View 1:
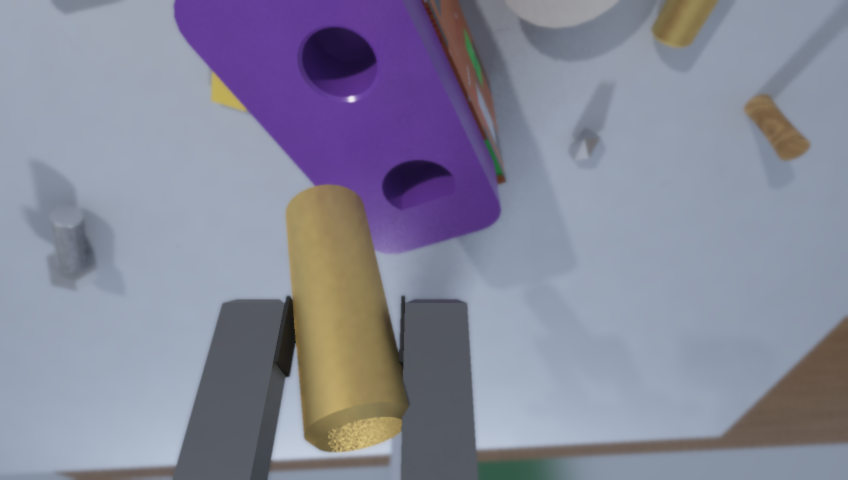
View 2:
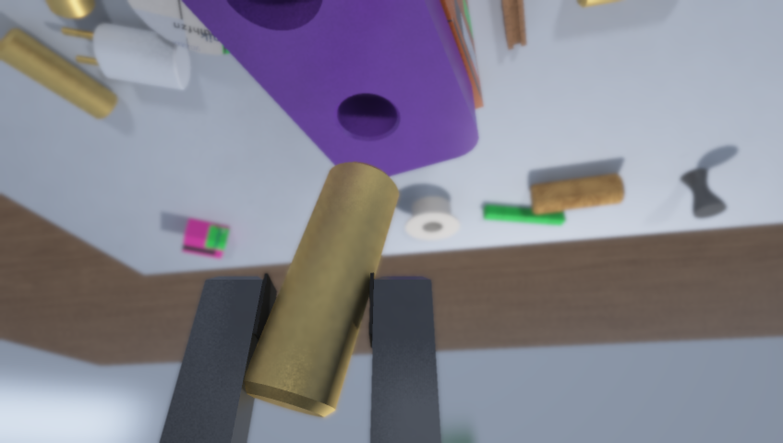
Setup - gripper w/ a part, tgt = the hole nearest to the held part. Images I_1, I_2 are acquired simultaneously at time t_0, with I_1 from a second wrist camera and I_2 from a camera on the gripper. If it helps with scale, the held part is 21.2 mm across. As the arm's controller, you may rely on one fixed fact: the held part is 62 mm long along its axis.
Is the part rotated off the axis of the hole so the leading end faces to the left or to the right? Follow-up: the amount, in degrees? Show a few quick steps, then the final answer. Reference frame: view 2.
Leading end at (365, 181)
50 mm back along its center line: (304, 352)
If it were straight, that would be at (357, 359)
The difference has a component of 54.0 px to the left
At about 4.4 px/mm, that's 54.0 / 4.4 = 12.3 mm
Its rear end leans asin(12.3 / 50) = 14° that way, so its leading end points to the right
Answer: Right, 14°
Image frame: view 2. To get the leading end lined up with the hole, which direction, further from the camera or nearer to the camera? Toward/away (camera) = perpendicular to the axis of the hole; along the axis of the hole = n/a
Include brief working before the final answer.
View 2: leading end at (365, 181), hole at (367, 118)
View 1: leading end at (325, 208), hole at (339, 66)
Let g be the gap along the axis, d the offset away from view 2's camera, and s the offset to the right in view 2
s ≈ 0.2 mm
In view 2 it looks 17.6 mm out along the axis: 0.72 g + 0.7 d = 17.6
In view 1 it looks 36.8 mm out along the axis: 0.51 g - 0.83 d + 0.22 s = 36.8
Solving: g = 42.3 mm, d = -18.3 mm
Answer: Further
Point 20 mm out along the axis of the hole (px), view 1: (330, 104)
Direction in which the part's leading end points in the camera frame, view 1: [-0.25, -0.75, 0.61]
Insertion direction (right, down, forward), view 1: [0.00, -0.77, 0.64]
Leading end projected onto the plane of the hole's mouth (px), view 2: (369, 80)
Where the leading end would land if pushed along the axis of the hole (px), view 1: (342, 116)
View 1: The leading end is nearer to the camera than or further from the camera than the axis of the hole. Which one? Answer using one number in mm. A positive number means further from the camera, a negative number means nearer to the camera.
17.8
